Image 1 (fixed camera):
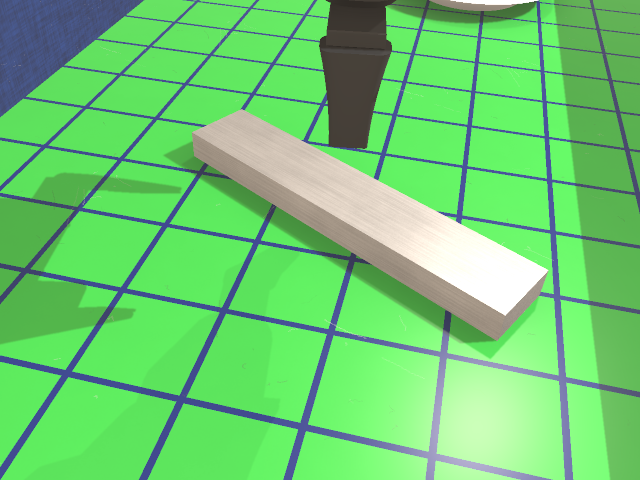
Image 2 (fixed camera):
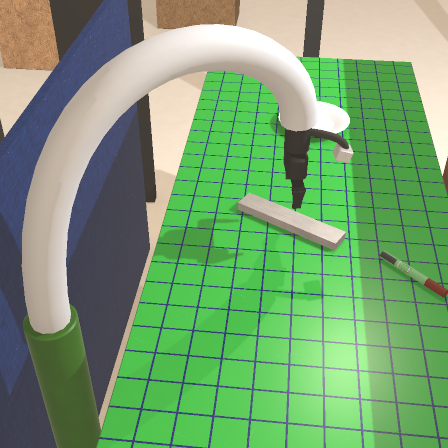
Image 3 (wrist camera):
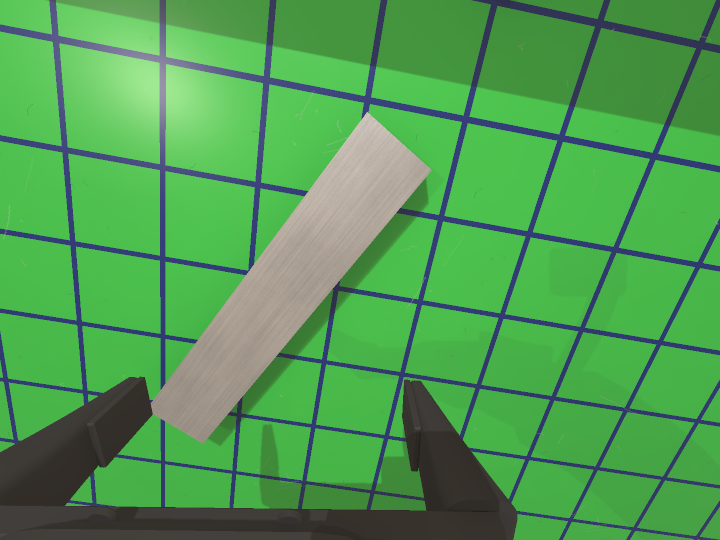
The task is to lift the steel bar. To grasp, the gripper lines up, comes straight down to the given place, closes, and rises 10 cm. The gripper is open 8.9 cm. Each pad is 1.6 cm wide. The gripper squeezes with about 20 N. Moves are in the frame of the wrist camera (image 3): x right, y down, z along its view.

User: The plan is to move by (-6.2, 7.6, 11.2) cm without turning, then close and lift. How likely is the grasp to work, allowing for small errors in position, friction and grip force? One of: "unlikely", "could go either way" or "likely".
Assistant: unlikely

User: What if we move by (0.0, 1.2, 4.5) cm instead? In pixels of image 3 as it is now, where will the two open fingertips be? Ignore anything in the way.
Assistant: (210, 382) and (389, 384)

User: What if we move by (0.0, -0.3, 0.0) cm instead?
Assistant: (149, 387) and (402, 390)
